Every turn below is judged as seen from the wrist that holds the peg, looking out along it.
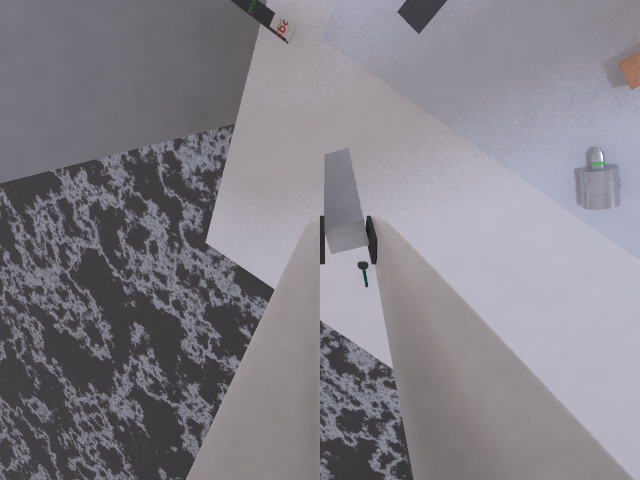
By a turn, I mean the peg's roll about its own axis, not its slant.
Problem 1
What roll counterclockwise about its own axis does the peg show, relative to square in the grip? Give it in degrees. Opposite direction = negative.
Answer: 15
